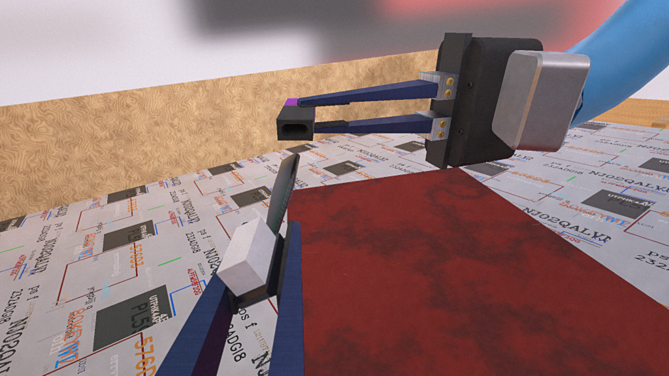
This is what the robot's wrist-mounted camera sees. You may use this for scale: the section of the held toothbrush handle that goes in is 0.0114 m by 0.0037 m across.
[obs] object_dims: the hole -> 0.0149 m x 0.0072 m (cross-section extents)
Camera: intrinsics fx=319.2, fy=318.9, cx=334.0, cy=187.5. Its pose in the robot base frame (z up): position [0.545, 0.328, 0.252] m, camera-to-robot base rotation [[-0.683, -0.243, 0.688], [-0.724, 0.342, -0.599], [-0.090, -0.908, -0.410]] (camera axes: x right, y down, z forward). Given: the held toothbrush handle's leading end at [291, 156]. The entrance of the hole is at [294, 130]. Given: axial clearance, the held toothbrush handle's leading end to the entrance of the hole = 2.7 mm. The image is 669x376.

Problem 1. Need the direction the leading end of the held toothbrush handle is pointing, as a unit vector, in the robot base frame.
[0.74, -0.67, 0.03]

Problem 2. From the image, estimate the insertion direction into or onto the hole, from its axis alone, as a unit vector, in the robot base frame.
[0.74, -0.67, 0.03]

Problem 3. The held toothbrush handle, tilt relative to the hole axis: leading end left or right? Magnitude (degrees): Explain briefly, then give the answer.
Leading end at [291, 156]
50 mm back along its center line: [280, 198]
If it were straight, that would be at [280, 198]
The difference has a component of 0.0 px left
At about 2.41 px/mm, that's 0.0 / 2.41 = 0.0 mm
Its rear end leans asin(0.0 / 50) = 0° that way
=> 0 deg

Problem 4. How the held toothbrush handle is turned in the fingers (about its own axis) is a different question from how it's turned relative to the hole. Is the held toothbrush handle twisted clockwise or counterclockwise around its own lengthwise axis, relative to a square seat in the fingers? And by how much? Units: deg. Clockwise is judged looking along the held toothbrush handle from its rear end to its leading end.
Counterclockwise, 28 deg

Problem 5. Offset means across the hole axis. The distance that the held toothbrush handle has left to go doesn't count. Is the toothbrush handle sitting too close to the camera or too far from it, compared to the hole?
Too far

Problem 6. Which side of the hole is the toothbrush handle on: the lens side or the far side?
the far side

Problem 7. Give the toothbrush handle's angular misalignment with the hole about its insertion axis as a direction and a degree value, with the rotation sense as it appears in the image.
anticlockwise 28 deg

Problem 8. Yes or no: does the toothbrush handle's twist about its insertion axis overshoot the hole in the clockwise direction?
No
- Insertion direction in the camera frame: [-0.03, -0.44, 0.90]
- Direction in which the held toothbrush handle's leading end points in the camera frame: [-0.03, -0.44, 0.90]
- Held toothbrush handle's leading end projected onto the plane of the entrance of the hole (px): [291, 155]
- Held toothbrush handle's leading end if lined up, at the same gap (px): [294, 131]
